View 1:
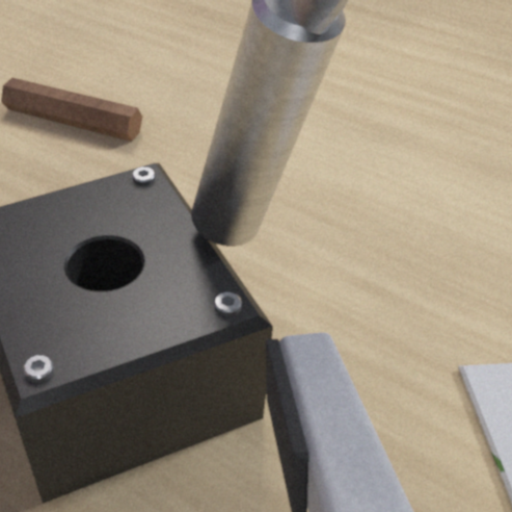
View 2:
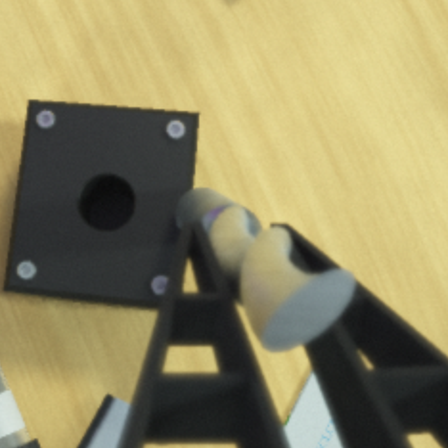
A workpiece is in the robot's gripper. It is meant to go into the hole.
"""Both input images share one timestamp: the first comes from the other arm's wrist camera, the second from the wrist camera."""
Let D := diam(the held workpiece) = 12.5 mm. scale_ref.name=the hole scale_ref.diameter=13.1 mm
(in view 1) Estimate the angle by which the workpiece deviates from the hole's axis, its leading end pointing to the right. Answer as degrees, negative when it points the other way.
-10
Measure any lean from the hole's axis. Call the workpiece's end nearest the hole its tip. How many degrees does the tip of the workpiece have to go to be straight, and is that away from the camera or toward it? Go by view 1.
11°, toward the camera
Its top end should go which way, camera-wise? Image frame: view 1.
Away from the camera.
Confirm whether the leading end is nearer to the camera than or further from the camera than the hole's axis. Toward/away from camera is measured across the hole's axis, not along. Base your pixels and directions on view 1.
further
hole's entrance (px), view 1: (104, 262)
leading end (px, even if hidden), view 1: (224, 222)
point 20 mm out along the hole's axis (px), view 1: (92, 168)
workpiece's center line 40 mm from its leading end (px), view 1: (289, 38)
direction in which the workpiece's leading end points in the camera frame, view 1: [-0.15, 0.54, 0.83]
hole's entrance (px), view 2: (106, 202)
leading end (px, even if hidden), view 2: (201, 213)
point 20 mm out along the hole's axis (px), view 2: (99, 187)
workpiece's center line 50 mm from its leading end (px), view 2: (234, 243)
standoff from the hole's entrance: 1 mm
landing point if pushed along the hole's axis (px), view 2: (200, 214)
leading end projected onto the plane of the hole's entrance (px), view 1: (223, 228)
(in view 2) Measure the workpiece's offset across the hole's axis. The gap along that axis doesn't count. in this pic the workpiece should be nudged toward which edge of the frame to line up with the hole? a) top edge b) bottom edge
a
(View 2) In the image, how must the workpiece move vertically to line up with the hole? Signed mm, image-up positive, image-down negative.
+4 mm
